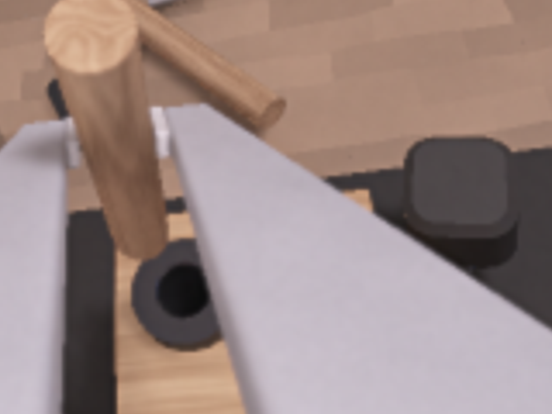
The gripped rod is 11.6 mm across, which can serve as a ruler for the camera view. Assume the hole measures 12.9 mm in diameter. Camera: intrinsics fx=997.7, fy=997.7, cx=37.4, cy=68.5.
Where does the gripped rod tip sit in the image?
(140, 232)

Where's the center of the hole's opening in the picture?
(183, 289)

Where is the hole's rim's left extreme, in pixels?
(156, 293)

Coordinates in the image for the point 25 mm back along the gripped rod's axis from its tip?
(131, 193)

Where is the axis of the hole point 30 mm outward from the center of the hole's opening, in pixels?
(148, 236)

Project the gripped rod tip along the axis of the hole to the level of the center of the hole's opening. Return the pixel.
(183, 294)

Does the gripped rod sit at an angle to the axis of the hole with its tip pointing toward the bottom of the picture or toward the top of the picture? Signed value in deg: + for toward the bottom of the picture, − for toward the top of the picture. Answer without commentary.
-9

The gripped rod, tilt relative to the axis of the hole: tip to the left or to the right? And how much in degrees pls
left, 11°

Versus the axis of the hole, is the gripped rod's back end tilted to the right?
yes

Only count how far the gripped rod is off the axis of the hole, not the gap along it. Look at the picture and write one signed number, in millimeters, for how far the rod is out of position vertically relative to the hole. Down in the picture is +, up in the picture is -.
+1.3 mm

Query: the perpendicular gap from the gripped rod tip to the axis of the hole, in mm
1.3 mm
